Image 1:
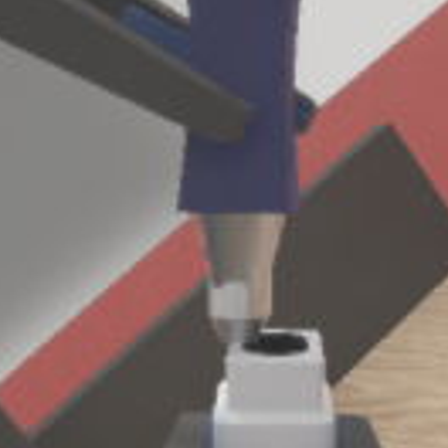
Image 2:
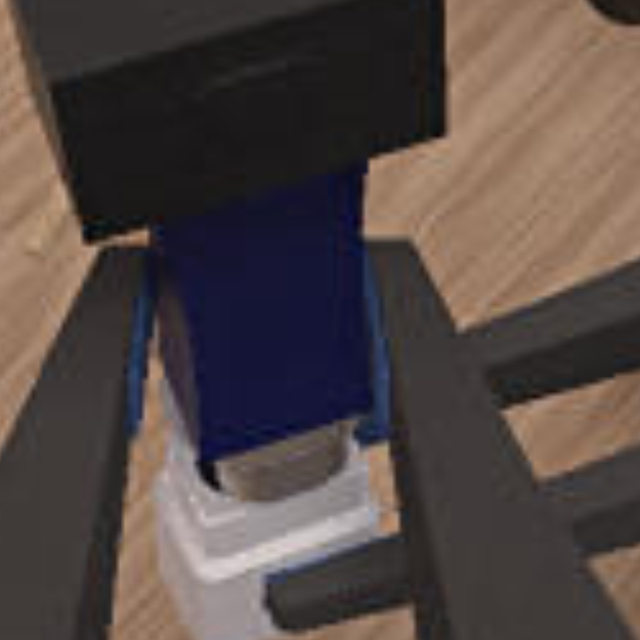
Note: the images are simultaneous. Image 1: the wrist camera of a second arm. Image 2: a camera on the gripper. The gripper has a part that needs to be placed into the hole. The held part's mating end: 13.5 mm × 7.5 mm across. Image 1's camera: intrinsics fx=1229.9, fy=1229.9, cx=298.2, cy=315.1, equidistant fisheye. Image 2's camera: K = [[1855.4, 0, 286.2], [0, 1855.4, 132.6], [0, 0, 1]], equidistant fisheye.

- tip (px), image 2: [286, 480]
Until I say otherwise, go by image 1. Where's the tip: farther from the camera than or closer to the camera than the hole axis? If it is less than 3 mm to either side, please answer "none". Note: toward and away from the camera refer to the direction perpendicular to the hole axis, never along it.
none
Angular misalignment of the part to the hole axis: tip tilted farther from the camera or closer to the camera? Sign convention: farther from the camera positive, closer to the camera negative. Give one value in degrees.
-5
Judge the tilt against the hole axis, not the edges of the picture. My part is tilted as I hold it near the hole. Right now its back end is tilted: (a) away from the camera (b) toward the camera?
a
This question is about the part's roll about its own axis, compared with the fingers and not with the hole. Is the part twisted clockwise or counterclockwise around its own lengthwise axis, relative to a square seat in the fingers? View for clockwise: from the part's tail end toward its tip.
counterclockwise
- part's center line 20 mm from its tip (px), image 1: [242, 185]
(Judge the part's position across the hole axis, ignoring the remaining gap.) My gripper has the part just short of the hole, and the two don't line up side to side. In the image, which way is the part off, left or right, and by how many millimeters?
Left, 5 mm
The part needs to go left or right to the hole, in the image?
Right
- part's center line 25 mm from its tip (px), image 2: [263, 321]
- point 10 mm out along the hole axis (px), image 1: [276, 267]
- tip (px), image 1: [239, 339]
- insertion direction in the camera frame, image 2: [0.00, 0.74, 0.67]
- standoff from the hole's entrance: 1 mm
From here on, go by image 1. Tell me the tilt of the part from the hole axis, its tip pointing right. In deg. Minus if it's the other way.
0
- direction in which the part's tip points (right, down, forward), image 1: [-0.02, 0.99, 0.10]
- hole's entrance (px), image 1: [275, 343]
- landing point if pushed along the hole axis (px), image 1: [239, 343]
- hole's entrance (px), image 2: [265, 451]
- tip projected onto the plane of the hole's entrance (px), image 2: [286, 483]
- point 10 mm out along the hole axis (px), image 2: [264, 389]
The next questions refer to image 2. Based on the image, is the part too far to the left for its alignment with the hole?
No
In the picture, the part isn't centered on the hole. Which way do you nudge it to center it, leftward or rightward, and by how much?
Leftward, 2 mm
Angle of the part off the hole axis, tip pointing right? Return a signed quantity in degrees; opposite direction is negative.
5
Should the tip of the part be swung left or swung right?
It should be swung left.
